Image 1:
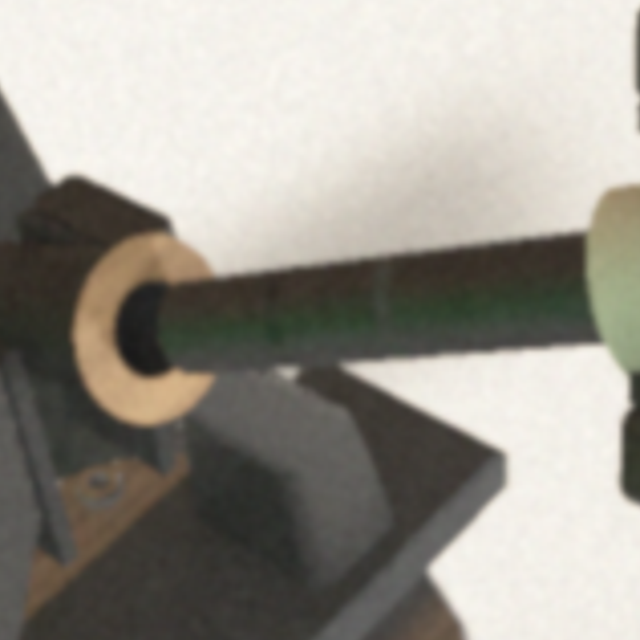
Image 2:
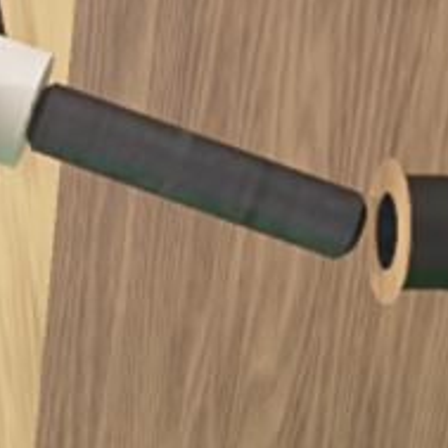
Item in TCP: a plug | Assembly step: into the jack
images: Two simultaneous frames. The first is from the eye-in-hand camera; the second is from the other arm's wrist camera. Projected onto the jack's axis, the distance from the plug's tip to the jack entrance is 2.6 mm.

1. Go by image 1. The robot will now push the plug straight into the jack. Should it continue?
No. Tilt the plug's tail end 12° toward the bottom of the picture and 14° to the near side, pivoting on its tip. Then guide it straight in.
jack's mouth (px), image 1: (152, 328)
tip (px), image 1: (176, 329)
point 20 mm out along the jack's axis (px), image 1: (366, 362)
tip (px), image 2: (356, 229)
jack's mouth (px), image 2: (386, 231)
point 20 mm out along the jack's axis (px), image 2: (157, 225)
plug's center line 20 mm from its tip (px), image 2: (141, 151)
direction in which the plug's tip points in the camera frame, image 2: [0.94, 0.34, 0.02]
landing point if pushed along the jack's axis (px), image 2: (386, 230)
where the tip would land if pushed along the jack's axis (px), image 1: (152, 325)
